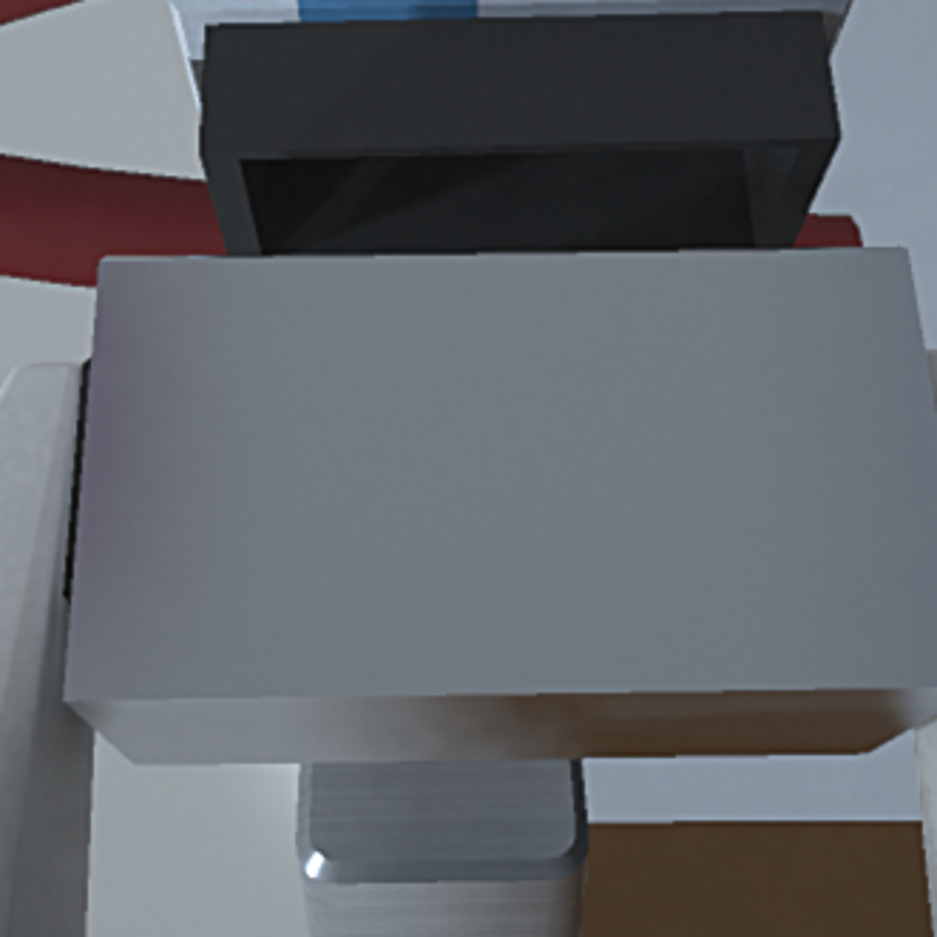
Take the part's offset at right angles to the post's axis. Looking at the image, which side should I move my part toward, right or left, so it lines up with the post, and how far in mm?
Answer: Right, 1.6 mm

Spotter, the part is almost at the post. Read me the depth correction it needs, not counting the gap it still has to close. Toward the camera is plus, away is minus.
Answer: -5.4 mm

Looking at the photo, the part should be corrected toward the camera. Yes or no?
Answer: No
